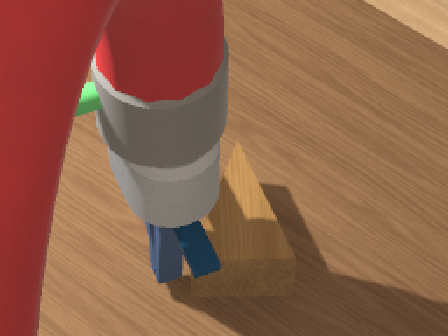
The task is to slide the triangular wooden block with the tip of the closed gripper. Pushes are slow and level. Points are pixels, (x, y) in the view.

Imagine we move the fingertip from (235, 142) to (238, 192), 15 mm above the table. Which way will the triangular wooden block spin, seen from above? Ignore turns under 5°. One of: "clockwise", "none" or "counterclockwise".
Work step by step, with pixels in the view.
In the view, it goes mostly down.
The center of mass is at (240, 237). Projected to the push's height, it's at (240, 242).
The push's line passes through the center of mass.
Pushing down, through the center of mass, slides it with almost no turn.
Answer: none
